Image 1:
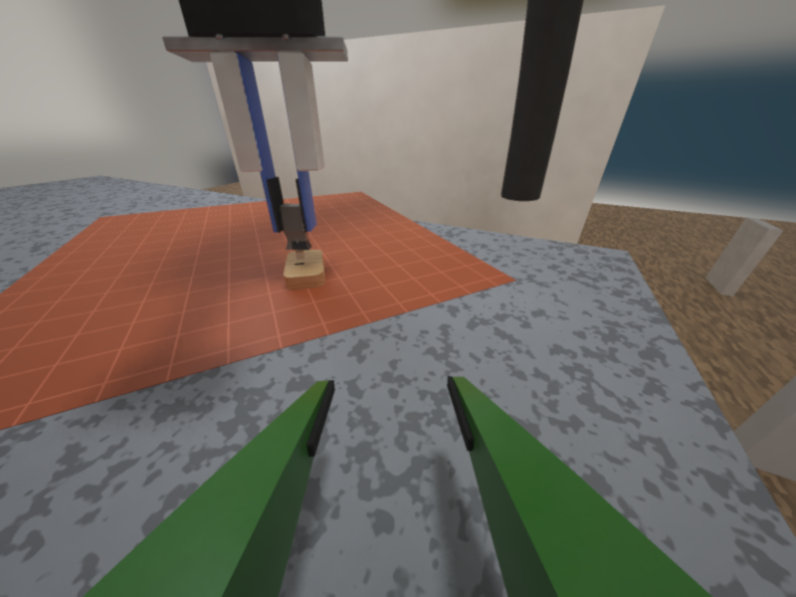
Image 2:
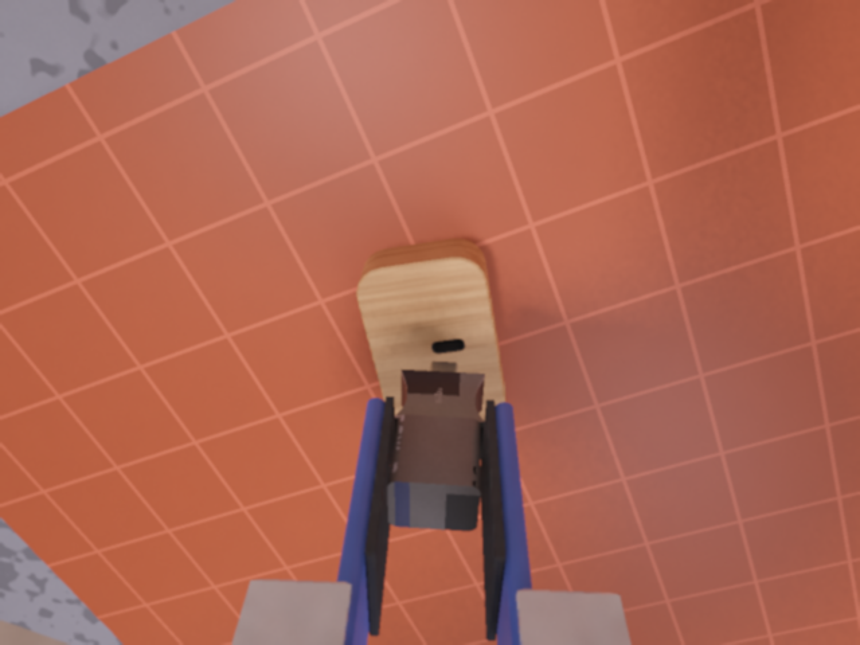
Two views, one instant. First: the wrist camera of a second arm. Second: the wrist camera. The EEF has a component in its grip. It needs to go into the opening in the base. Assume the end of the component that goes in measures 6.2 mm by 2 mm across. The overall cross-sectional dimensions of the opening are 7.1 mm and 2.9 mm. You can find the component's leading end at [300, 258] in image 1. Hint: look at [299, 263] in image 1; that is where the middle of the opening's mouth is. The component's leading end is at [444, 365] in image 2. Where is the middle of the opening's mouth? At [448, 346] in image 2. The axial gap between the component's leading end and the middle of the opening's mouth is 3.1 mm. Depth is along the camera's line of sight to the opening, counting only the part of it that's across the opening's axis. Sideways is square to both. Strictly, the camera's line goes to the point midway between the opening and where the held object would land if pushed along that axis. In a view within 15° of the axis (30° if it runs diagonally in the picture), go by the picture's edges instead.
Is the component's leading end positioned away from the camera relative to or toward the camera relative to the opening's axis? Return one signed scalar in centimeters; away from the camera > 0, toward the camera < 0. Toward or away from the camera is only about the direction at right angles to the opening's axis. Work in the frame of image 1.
0.3
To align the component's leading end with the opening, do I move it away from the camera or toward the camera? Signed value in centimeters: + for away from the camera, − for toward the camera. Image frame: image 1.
-0.3
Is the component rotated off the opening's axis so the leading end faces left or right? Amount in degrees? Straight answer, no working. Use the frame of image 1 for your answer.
left, 2°
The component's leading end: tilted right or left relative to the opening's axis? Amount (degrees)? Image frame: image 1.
left, 2°
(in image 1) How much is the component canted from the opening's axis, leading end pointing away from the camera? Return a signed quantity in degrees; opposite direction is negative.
-4
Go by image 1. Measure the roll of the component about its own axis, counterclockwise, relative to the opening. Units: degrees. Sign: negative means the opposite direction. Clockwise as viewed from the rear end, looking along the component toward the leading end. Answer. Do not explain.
-11
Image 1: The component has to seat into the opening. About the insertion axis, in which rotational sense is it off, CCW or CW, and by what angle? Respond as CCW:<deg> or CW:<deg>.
CW:11
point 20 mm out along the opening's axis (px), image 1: [294, 239]
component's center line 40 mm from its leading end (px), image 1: [292, 205]
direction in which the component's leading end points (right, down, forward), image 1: [-0.02, 0.88, 0.47]
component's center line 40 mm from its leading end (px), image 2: [433, 507]
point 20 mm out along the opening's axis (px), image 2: [445, 398]
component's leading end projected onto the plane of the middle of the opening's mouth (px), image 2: [444, 357]
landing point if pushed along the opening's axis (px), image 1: [301, 262]
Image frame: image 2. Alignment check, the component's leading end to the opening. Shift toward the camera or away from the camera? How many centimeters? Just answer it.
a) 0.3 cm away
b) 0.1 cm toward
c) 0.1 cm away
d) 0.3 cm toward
d
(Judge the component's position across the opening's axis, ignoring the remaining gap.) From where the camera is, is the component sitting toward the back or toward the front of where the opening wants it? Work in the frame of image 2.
back
